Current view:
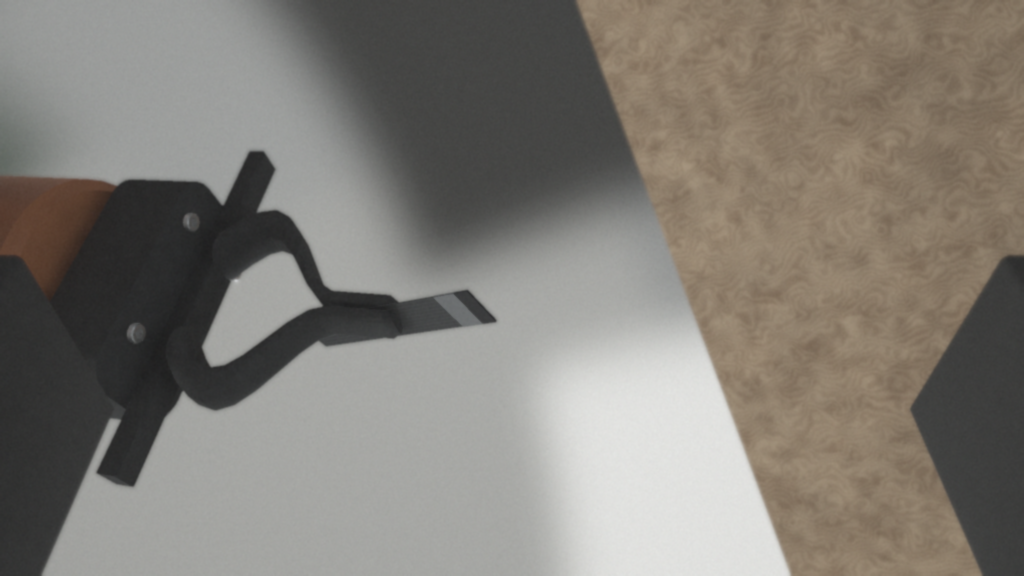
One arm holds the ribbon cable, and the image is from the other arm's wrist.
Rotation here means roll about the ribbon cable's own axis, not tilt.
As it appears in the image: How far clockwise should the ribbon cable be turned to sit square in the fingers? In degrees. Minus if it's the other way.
-4
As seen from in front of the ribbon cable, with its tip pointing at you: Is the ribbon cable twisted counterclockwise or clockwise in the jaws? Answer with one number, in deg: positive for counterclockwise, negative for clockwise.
-4
